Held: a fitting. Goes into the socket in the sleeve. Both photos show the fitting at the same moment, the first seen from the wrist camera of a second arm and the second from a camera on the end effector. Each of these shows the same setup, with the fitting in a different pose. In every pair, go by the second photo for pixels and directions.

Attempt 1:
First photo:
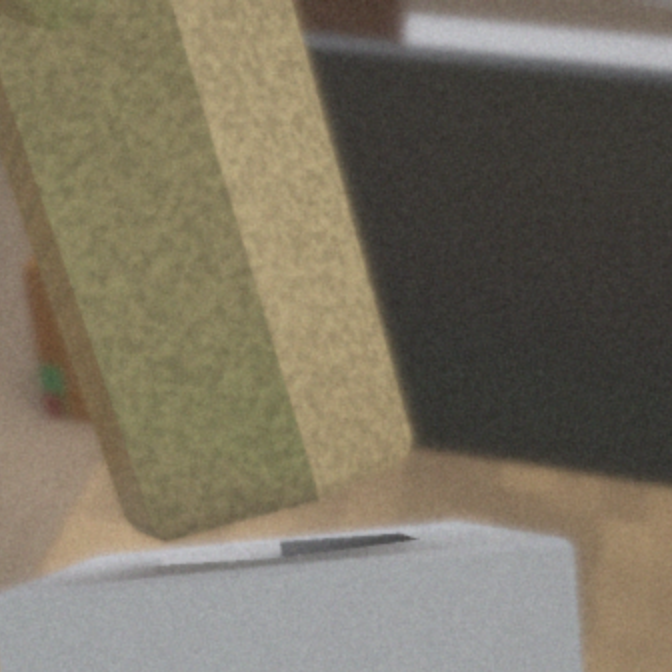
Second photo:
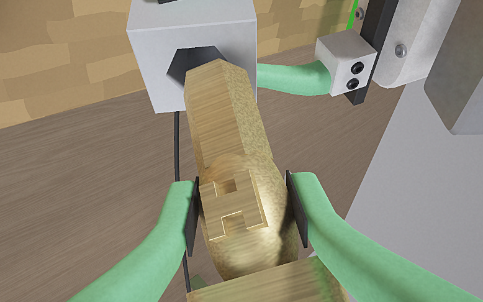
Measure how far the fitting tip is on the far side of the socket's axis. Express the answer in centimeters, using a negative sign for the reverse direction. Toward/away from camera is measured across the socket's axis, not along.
0.0

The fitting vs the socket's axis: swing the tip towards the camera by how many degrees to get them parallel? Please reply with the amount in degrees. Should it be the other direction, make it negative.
-11

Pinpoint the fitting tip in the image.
(213, 80)

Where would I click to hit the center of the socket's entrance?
(200, 72)

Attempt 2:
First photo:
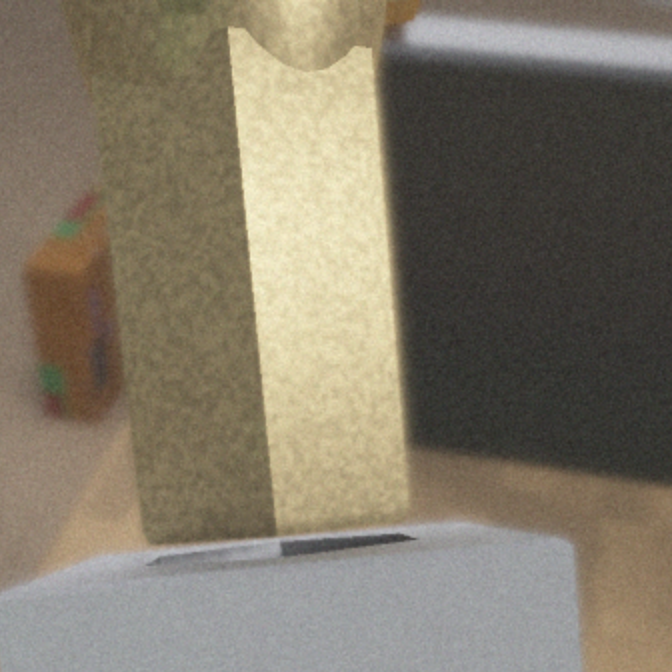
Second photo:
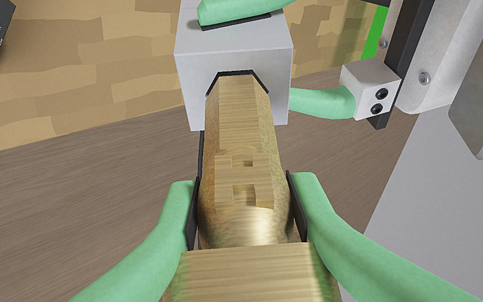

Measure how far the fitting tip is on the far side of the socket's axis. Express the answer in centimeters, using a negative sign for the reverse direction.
0.0

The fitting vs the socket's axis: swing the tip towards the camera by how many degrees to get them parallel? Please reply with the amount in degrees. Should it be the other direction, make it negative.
0

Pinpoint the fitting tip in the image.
(237, 96)

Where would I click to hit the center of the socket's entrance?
(236, 94)

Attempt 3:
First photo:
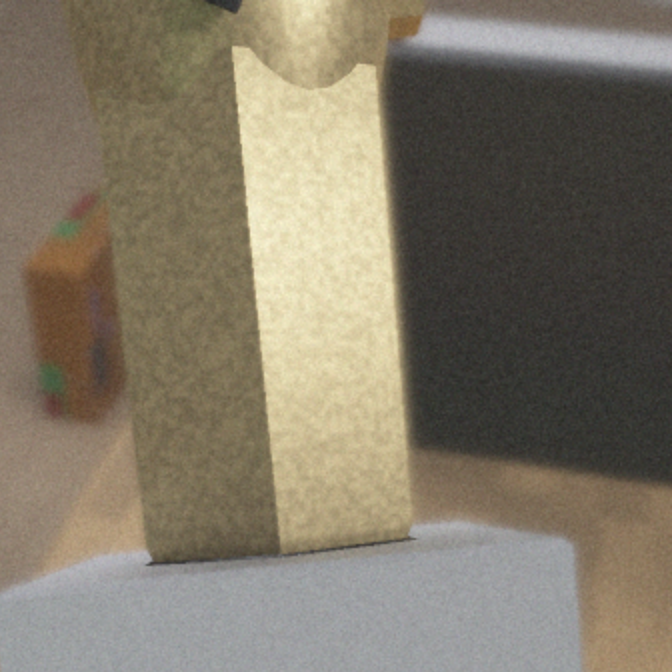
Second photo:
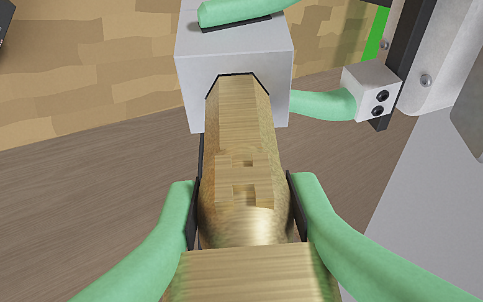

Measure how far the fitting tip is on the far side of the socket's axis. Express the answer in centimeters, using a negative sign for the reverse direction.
0.0

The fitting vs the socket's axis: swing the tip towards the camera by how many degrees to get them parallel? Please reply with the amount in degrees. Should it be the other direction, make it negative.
0

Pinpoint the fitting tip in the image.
(237, 96)

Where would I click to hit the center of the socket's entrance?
(237, 96)

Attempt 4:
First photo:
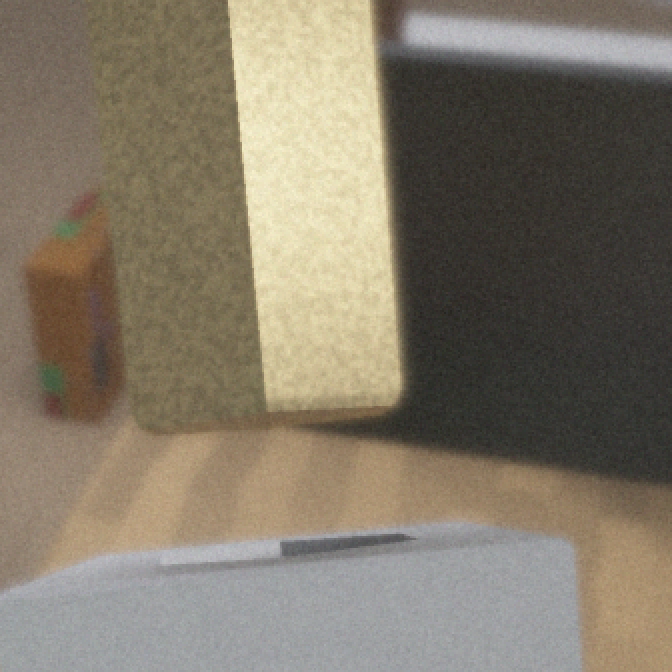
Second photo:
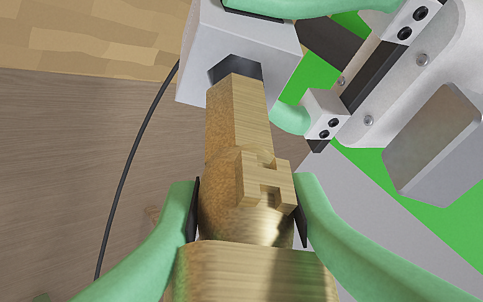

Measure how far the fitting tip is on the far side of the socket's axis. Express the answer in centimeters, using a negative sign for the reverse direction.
0.0

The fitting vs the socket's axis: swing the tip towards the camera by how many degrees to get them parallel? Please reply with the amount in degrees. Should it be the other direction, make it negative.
0

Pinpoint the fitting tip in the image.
(236, 96)

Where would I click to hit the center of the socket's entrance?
(236, 80)

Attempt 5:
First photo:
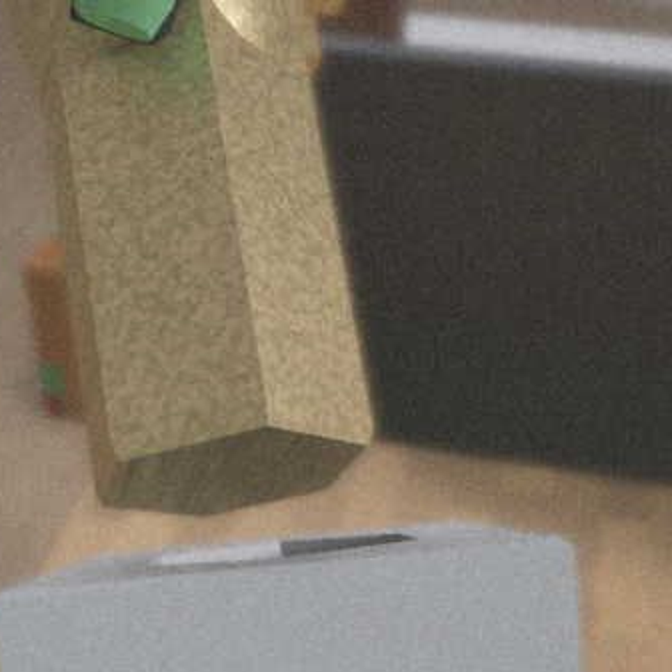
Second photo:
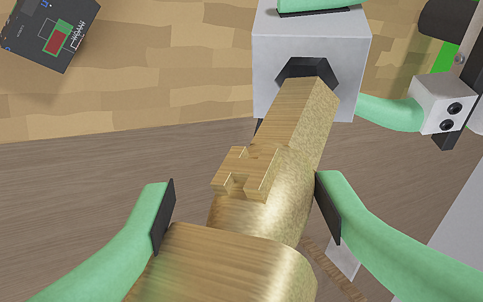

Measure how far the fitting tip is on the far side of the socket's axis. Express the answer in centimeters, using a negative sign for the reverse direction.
0.3

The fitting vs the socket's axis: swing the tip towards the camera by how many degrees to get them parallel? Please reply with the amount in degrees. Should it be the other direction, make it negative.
-2

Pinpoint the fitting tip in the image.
(308, 99)

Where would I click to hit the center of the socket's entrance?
(305, 82)

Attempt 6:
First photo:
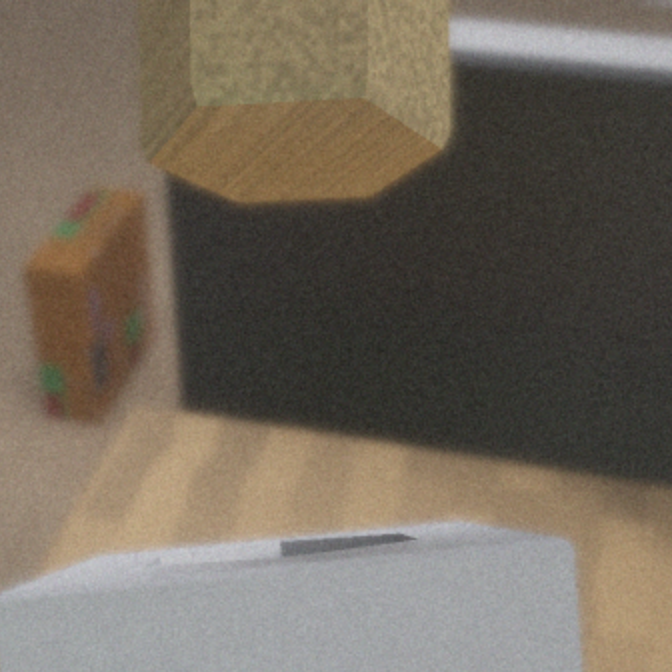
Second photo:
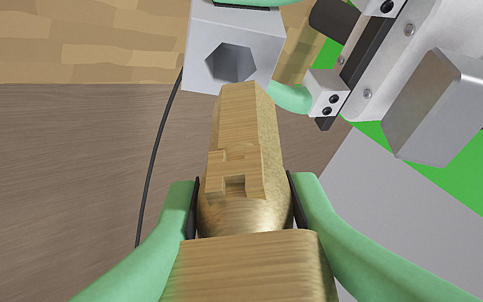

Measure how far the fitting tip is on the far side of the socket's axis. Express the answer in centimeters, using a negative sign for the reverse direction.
-0.2

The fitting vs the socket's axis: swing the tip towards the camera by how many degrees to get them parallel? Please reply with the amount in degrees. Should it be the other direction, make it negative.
6

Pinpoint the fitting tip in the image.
(243, 103)

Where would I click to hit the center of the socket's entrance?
(230, 65)
